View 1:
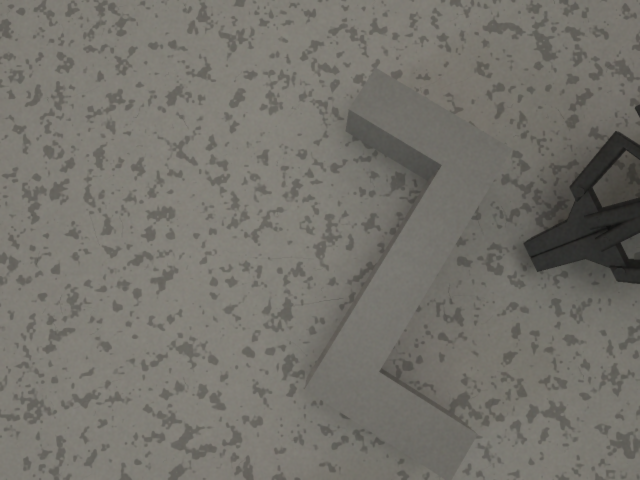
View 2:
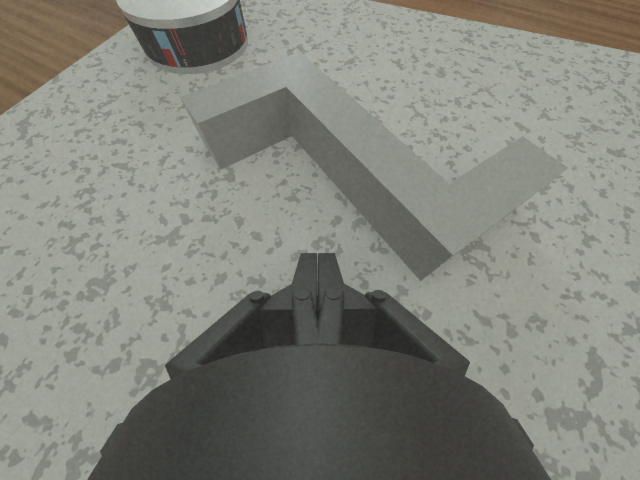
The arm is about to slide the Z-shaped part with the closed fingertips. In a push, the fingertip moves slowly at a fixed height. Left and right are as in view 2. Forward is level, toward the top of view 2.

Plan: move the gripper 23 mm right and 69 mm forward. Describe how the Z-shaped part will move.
It slides, and turns counterclockwise by about 15° (seen from above).

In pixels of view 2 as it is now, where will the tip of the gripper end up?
(357, 157)

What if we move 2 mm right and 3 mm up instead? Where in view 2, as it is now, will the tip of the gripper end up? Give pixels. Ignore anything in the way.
(322, 267)
